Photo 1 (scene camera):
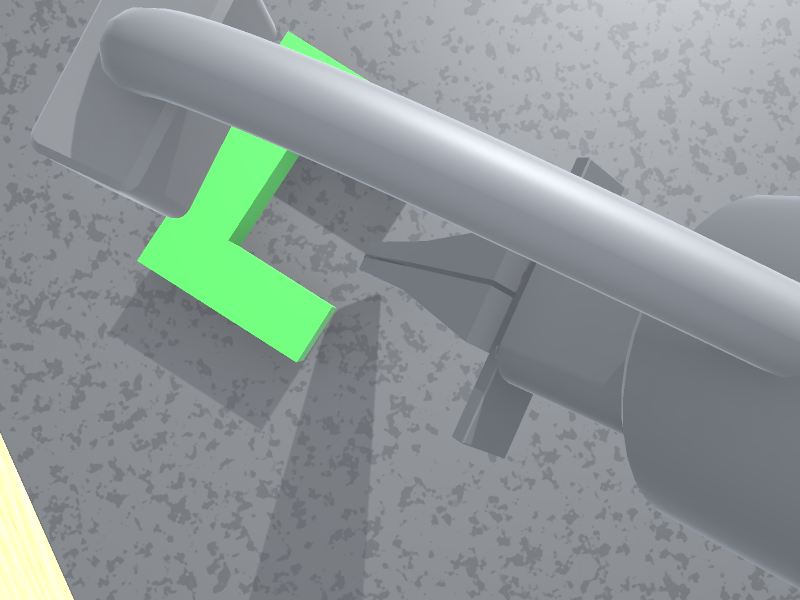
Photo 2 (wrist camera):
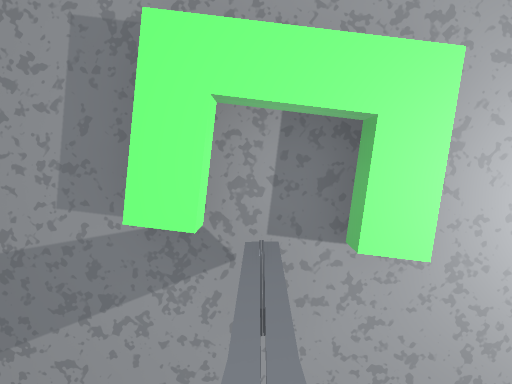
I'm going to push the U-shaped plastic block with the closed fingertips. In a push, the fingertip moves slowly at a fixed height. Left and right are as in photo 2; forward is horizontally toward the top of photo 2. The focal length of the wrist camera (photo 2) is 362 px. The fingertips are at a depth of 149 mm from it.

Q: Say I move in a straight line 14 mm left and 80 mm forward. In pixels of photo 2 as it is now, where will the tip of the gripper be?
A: (227, 54)

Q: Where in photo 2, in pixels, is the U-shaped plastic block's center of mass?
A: (290, 120)

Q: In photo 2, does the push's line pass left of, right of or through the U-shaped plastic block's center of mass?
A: Left of it

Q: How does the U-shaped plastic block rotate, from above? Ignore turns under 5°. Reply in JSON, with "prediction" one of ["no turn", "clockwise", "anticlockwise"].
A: {"prediction": "clockwise"}

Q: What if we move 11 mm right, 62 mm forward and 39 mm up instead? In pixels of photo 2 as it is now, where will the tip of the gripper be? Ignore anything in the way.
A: (301, 77)

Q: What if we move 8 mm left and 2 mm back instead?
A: (243, 257)

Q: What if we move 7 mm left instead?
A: (244, 253)
